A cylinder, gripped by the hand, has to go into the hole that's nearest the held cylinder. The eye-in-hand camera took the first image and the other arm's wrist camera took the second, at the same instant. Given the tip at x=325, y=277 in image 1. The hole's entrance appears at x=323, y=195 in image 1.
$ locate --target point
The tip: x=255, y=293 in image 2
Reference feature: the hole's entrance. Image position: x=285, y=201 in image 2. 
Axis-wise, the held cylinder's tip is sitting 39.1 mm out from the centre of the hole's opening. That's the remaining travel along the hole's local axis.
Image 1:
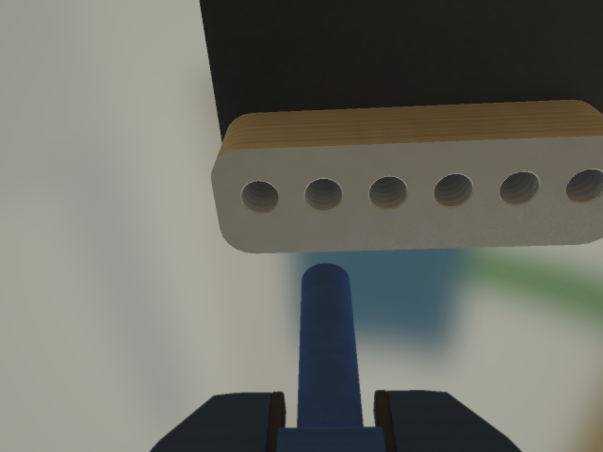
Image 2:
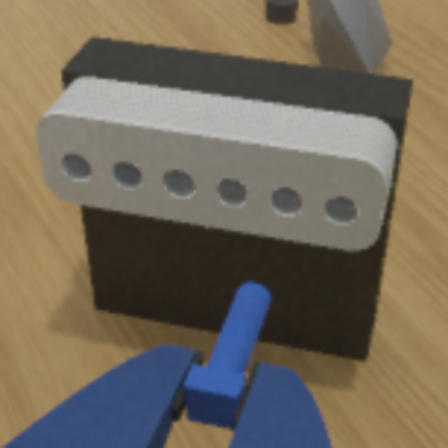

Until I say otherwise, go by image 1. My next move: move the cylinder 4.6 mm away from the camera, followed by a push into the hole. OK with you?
Yes. It's already straight, so go ahead.

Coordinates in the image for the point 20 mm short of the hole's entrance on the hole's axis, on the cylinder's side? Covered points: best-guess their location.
x=324, y=239

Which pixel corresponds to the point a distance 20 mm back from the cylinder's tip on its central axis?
x=327, y=357

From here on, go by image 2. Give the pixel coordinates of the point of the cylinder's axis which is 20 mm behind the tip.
x=236, y=341

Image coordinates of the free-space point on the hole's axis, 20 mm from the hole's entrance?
x=271, y=240

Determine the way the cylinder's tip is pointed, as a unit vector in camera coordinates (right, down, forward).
[0.25, -0.64, 0.73]

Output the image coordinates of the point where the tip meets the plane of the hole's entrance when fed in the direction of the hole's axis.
x=285, y=213

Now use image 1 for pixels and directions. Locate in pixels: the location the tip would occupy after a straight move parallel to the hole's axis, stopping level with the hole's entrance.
x=322, y=181

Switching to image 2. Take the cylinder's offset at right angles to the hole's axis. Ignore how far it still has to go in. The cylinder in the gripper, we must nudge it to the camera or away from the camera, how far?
To the camera, 4.4 mm.

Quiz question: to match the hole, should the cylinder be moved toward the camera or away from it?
Toward it

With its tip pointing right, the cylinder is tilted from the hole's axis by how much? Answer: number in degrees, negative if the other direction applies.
0

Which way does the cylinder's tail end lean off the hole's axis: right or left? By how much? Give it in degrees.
0°
